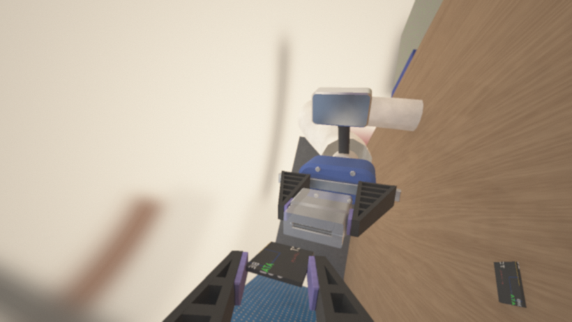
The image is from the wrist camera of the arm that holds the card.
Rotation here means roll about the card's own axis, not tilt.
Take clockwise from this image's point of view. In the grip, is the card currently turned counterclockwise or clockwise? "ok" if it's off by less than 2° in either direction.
Clockwise
